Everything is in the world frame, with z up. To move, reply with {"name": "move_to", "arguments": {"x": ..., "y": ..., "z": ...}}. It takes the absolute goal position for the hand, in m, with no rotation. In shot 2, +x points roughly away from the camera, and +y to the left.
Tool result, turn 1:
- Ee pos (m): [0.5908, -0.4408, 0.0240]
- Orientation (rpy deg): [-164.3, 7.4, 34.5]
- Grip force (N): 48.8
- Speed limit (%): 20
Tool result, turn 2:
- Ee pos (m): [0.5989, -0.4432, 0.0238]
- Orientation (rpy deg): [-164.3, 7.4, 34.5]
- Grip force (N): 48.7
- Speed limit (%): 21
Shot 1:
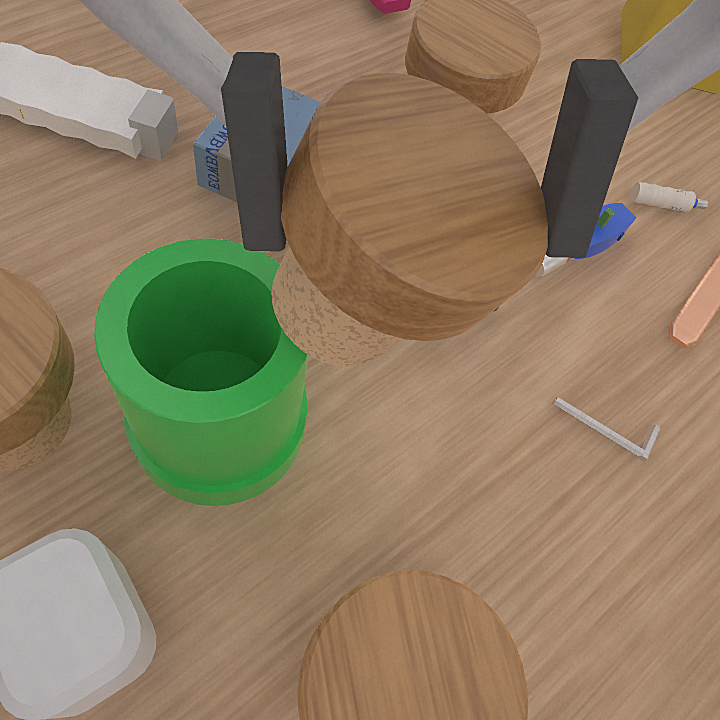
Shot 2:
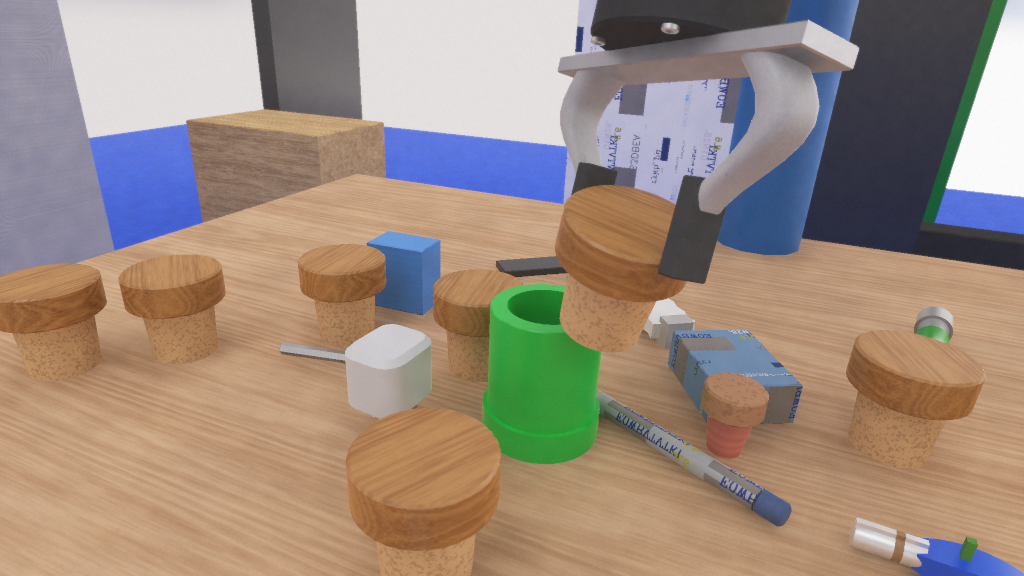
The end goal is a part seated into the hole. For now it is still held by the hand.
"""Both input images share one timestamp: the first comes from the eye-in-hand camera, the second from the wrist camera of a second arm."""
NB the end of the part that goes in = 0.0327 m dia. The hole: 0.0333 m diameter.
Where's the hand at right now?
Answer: [0.5989, -0.4432, 0.0238]
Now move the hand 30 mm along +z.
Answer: {"name": "move_to", "arguments": {"x": 0.5989, "y": -0.4432, "z": 0.0538}}
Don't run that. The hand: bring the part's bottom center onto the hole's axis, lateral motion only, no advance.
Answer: {"name": "move_to", "arguments": {"x": 0.6194, "y": -0.4230, "z": 0.0238}}
